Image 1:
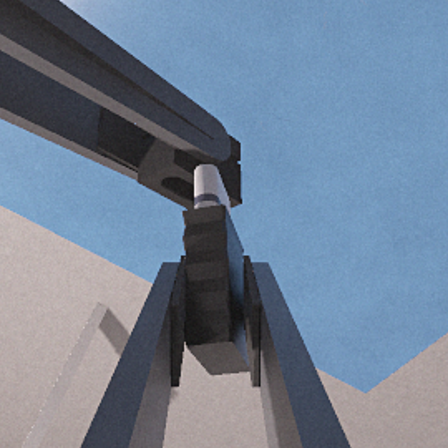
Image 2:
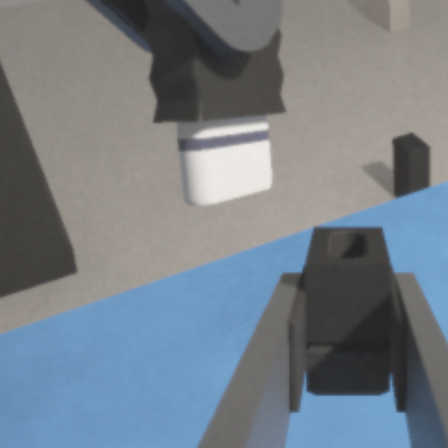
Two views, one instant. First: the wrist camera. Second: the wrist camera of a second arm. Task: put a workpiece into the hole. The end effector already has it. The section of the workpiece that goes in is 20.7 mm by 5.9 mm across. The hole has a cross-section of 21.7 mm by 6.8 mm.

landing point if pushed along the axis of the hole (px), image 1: [212, 148]
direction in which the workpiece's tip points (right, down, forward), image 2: [0.05, 0.99, 0.15]
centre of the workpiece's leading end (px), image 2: [230, 195]
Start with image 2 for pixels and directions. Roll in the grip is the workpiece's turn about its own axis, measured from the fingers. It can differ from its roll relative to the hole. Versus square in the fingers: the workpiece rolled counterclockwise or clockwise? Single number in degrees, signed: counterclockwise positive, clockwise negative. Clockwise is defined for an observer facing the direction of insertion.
+13
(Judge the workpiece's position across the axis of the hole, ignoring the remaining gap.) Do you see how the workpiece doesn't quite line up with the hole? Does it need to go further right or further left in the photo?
It needs to go further right.
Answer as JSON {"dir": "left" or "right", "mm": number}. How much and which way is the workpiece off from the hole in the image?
{"dir": "left", "mm": 21.6}
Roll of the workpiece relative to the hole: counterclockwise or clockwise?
clockwise
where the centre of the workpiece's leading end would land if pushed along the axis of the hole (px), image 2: [232, 261]
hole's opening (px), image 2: [348, 243]
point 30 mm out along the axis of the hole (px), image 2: [348, 89]
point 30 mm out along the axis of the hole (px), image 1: [188, 287]
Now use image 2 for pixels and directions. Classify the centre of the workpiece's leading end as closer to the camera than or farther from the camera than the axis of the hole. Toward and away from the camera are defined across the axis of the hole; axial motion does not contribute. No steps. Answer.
closer
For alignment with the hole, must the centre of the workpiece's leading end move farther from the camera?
yes
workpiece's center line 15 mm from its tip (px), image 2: [223, 108]
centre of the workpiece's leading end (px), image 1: [212, 185]
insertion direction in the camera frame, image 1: [0.00, -0.85, 0.53]
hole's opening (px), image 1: [191, 193]
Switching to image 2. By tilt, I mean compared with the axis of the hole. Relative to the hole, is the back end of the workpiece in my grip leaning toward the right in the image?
No
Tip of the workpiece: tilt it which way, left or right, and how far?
3° to the left
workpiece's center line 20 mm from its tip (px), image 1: [215, 256]
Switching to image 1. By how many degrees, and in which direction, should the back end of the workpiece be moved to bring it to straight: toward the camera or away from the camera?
2°, away from the camera
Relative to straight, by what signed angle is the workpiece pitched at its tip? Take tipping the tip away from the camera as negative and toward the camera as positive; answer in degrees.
-2°
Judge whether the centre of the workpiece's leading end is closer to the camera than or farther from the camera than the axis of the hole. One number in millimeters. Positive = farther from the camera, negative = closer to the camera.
-23.7
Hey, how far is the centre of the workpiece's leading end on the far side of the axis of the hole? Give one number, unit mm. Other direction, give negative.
-23.7
